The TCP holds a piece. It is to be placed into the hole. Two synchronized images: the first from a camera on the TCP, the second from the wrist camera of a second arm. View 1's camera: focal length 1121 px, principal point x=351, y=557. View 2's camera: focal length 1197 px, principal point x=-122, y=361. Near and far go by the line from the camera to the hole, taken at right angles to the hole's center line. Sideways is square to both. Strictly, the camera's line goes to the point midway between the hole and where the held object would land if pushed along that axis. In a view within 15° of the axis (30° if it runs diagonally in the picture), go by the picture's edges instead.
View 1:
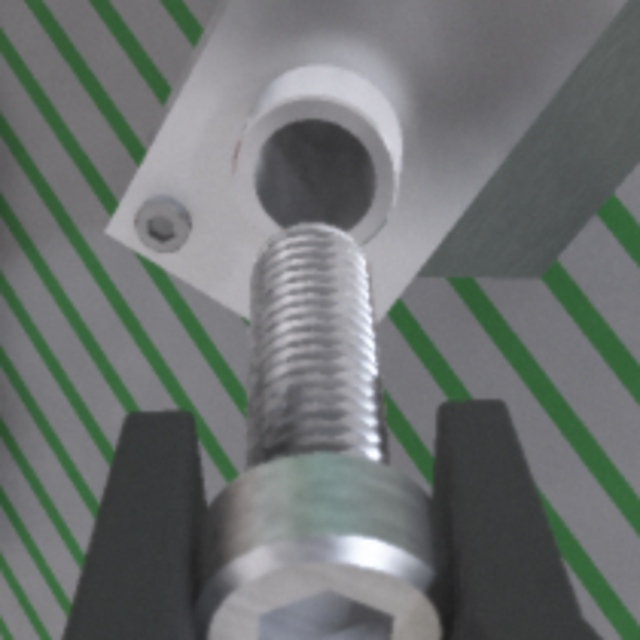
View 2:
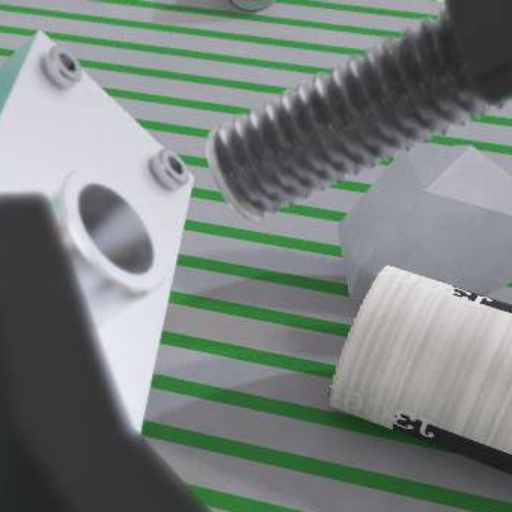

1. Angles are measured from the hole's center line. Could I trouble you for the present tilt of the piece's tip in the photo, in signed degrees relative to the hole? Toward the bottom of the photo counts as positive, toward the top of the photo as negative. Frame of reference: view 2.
-9°
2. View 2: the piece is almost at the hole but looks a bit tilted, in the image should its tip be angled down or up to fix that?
its tip should be angled down.
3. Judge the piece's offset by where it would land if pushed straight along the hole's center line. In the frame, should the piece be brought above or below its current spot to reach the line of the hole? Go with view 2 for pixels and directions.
Above
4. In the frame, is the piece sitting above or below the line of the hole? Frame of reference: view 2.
Below
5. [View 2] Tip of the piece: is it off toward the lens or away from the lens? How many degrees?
Toward the lens, 2°
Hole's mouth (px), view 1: x=314, y=181
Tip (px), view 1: x=310, y=274
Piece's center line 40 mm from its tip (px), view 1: x=322, y=571
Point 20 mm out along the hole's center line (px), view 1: x=294, y=263
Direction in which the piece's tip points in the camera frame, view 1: [-0.05, -0.72, 0.69]
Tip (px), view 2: x=233, y=175
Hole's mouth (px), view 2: x=116, y=228
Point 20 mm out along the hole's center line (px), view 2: x=244, y=135
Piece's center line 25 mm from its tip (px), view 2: x=451, y=68
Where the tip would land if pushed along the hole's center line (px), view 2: x=128, y=249
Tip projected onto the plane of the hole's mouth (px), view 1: x=325, y=206
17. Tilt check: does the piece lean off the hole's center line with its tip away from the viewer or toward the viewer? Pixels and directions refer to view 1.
Toward
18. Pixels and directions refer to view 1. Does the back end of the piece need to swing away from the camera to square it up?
No
